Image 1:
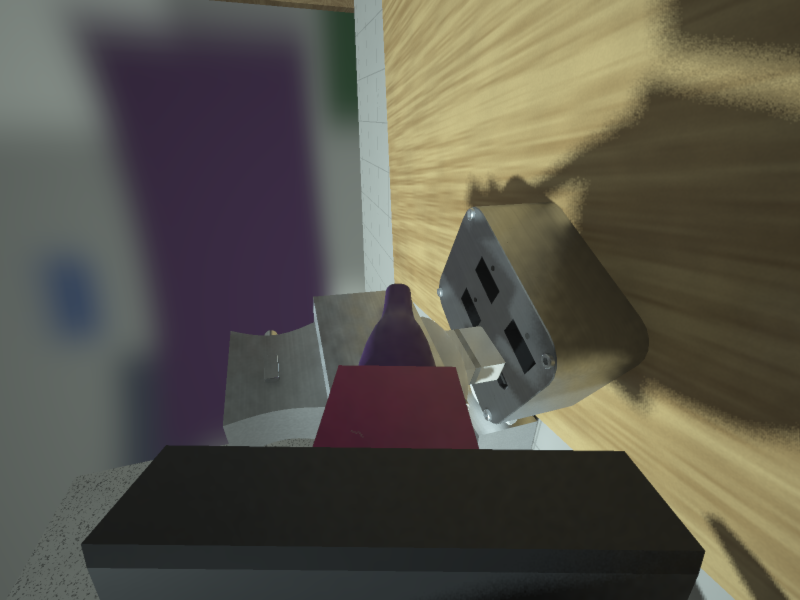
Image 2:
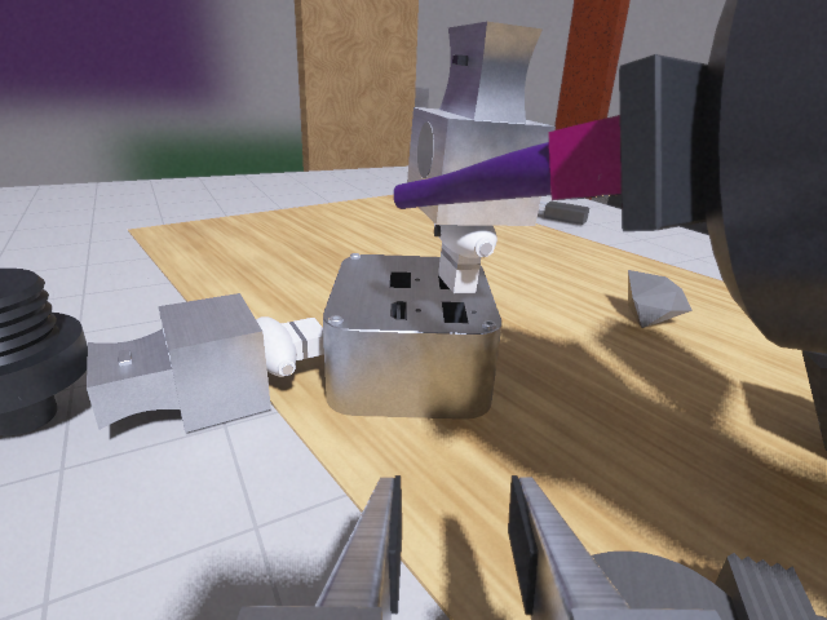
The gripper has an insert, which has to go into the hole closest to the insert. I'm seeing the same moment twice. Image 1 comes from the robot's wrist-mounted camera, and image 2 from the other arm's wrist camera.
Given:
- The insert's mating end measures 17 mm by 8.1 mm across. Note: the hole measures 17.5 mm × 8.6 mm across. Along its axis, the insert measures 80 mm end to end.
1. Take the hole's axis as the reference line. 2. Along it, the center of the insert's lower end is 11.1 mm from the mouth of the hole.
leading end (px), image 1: [489, 351]
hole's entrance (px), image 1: [518, 346]
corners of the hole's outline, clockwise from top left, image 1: [513, 318], [536, 363], [524, 374], [503, 330]
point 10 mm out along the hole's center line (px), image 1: [493, 350]
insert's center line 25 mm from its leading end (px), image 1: [421, 362]
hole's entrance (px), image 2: [454, 312]
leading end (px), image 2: [456, 284]
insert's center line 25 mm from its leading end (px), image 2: [465, 215]
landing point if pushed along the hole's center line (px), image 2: [453, 312]
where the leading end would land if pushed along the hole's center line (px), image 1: [518, 346]
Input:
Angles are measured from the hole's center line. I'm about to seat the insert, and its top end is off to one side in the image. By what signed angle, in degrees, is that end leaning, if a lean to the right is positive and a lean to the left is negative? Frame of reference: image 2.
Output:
2.9°
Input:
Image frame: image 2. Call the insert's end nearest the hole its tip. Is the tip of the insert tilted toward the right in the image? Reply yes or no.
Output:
no
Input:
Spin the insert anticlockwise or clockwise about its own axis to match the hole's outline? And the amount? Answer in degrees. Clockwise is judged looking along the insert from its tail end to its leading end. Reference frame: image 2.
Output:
clockwise, 15.2°
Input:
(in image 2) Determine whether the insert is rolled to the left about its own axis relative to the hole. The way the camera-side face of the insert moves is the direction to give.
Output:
no
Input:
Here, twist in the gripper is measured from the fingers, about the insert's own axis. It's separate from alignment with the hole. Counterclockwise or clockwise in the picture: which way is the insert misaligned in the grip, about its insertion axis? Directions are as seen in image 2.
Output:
clockwise
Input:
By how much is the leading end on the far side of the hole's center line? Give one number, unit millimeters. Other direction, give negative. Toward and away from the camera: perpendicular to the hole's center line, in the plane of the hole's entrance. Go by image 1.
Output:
0
